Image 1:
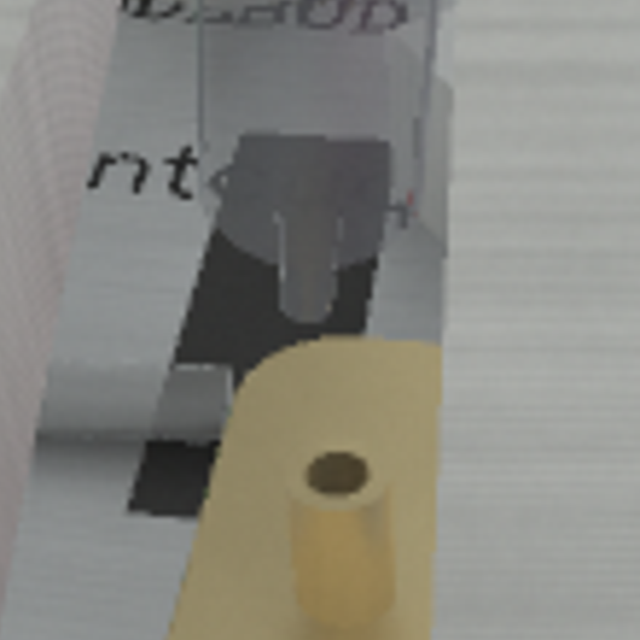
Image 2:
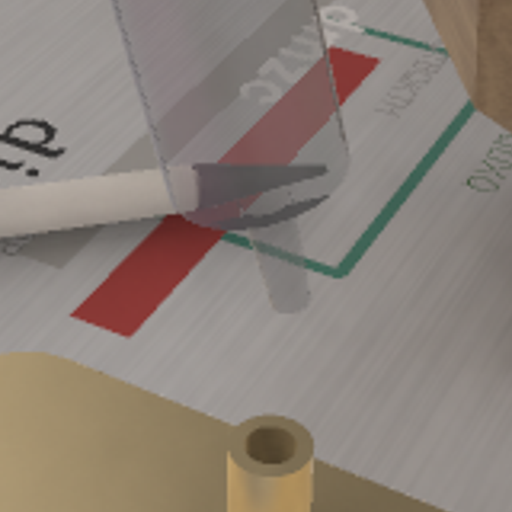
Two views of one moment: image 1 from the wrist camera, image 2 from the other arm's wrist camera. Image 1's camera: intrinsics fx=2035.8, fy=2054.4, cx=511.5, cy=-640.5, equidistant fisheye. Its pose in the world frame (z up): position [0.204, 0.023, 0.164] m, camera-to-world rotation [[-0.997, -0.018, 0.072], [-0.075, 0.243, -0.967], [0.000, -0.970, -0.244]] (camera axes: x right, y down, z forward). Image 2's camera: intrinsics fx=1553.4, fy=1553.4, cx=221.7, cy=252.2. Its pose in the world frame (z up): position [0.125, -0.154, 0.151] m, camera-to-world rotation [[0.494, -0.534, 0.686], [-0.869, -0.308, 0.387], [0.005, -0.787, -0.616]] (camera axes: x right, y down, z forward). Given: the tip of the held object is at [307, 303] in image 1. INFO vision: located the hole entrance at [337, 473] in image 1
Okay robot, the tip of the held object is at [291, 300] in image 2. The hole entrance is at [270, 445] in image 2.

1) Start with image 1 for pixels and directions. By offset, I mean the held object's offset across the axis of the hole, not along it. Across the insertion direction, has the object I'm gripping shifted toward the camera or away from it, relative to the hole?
It has shifted away from the camera.
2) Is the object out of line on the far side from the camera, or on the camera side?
On the far side from the camera, 1.1 mm.
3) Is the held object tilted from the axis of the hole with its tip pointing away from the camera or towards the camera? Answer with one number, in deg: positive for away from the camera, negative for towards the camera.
12.6
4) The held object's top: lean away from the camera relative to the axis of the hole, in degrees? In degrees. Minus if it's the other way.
-12.6
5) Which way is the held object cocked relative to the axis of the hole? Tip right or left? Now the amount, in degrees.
Left, 3.4 degrees
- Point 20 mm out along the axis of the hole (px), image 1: [325, 299]
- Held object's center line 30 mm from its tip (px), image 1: [315, 47]
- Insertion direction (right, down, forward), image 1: [0.00, 0.97, 0.24]
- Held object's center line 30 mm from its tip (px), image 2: [222, 34]
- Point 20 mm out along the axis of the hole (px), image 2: [275, 296]
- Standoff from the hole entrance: 18.7 mm
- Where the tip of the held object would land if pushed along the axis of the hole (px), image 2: [285, 437]
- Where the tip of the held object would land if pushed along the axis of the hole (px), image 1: [318, 465]
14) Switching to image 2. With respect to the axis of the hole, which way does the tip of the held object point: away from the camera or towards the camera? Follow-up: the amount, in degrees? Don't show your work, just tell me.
0.0 degrees
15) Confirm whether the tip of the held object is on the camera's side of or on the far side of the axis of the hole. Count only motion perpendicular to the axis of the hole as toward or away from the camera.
Far side
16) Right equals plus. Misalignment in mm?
1.5 mm
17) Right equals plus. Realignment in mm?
-1.5 mm
